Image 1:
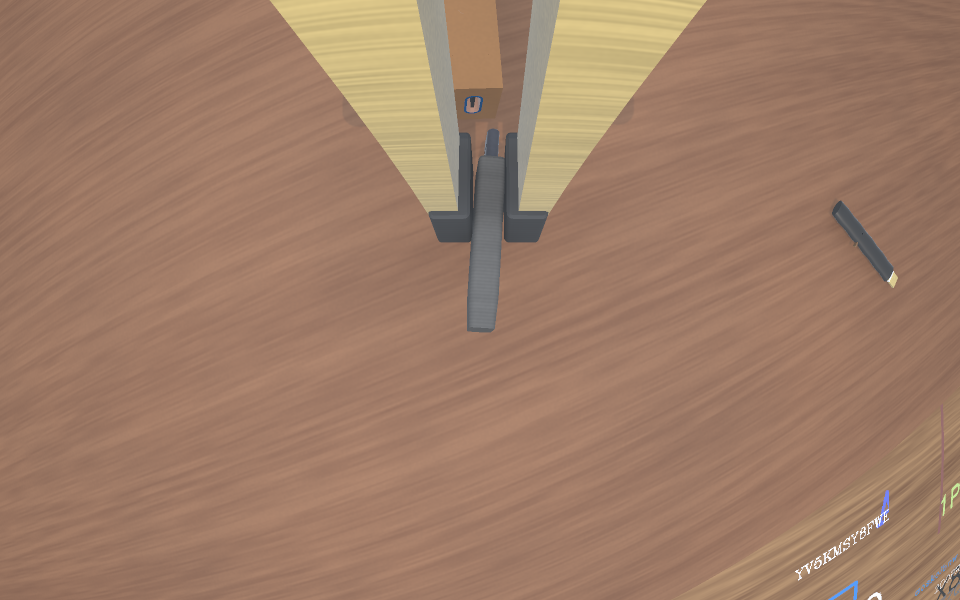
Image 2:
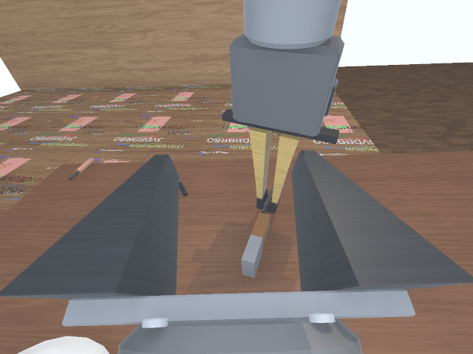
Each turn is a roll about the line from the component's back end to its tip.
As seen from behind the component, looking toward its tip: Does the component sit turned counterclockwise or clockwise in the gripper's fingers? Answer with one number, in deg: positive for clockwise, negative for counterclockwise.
+5
